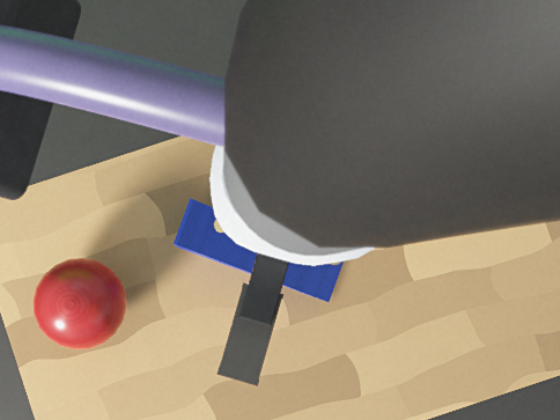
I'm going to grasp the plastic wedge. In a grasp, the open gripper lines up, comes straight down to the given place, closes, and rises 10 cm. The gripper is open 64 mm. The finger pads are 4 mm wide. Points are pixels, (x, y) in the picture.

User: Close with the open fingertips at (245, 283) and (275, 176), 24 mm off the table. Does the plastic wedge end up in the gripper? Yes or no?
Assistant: Yes
